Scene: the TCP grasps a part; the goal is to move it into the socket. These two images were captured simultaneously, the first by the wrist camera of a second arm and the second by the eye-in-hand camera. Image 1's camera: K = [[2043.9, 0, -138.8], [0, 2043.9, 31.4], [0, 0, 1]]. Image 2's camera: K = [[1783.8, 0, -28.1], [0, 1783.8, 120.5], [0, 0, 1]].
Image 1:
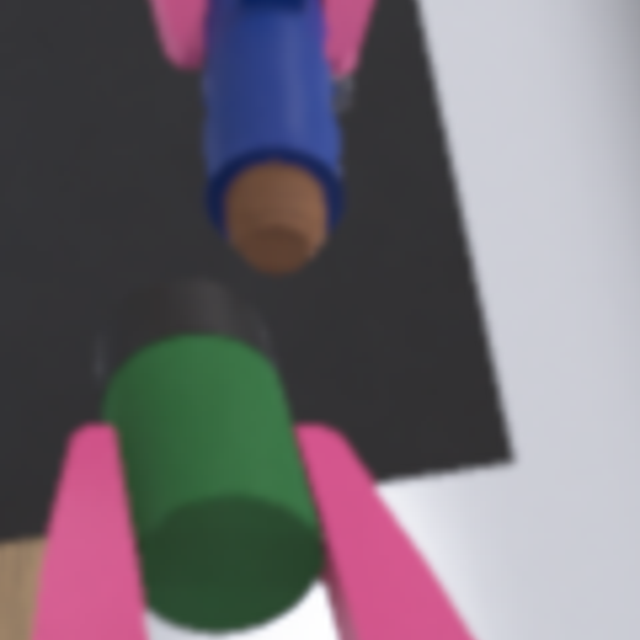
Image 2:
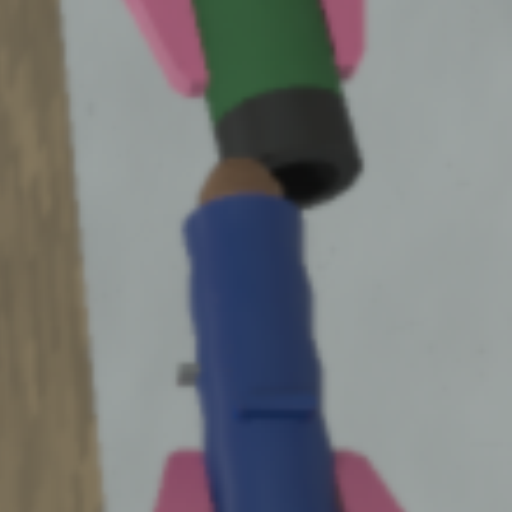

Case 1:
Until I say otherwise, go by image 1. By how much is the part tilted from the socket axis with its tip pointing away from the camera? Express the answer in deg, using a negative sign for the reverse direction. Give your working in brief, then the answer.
Tip at x=277, y=249
30 mm back along its center line: x=264, y=38
If it were straight, that would be at x=221, y=60
The difference has a component of 12.9 px nearer to the camera
At about 8.91 px/mm, that's 12.9 / 8.91 = 1.4 mm
Its back end leans asin(1.4 / 30) = 3° that way, so its tip points further from the camera
=> 3

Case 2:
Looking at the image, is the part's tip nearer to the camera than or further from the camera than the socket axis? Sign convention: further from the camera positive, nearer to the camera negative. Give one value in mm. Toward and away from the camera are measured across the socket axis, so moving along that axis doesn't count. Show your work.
Image 1: tip at x=277, y=249, socket at x=179, y=344
Image 2: tip at x=237, y=173, socket at x=295, y=182
Let g be the gap along the axis, d the offset away from image 1's camera, and s the offset to the right in image 1
s ≈ 9.7 mm
In image 1 it looks 6.1 mm out along the axis: 0.64 g - 0.77 d + 0.03 s = 6.1
In image 2 it looks -2.2 mm out along the axis: 0.89 g + 0.38 d - 0.24 s = -2.2
Solving: g = 2.5 mm, d = -5.5 mm
=> -5.5
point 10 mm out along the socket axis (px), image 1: x=164, y=271
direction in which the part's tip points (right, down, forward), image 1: [-0.12, 0.58, -0.81]
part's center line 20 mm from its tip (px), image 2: x=256, y=352
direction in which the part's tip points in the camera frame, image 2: [0.00, -0.81, 0.59]
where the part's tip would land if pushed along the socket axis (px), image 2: x=232, y=151
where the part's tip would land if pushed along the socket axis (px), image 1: x=283, y=267

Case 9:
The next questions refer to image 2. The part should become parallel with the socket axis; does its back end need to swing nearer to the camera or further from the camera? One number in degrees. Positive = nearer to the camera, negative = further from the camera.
-7
